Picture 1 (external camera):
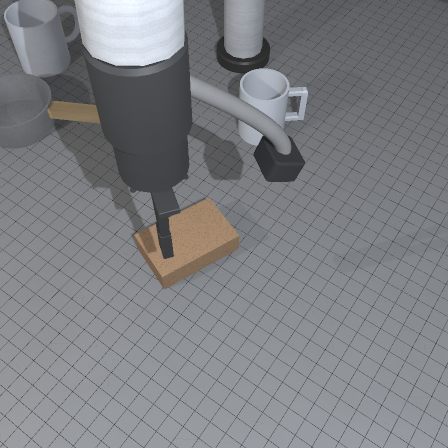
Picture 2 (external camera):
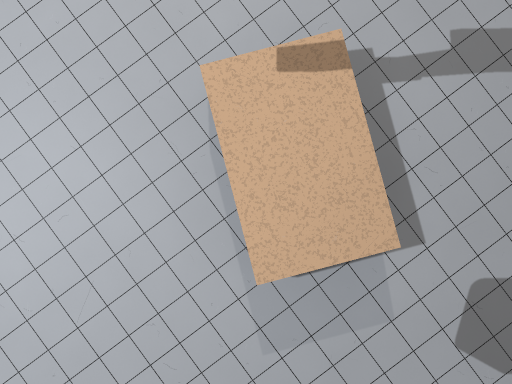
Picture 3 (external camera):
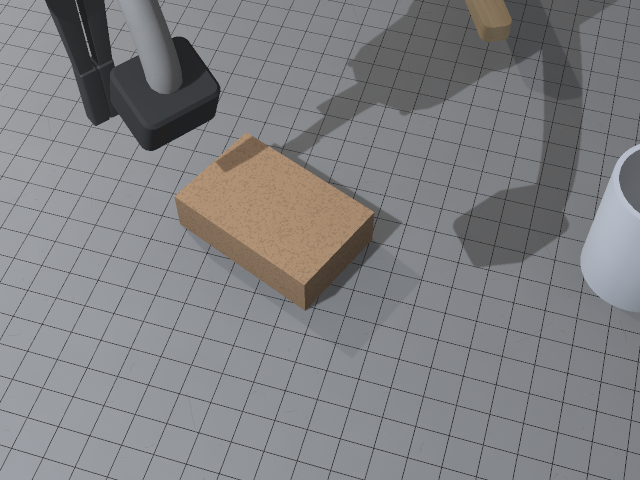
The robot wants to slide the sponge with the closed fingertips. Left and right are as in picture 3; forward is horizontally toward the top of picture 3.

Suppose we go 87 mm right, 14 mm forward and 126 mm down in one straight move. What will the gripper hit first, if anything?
The sponge
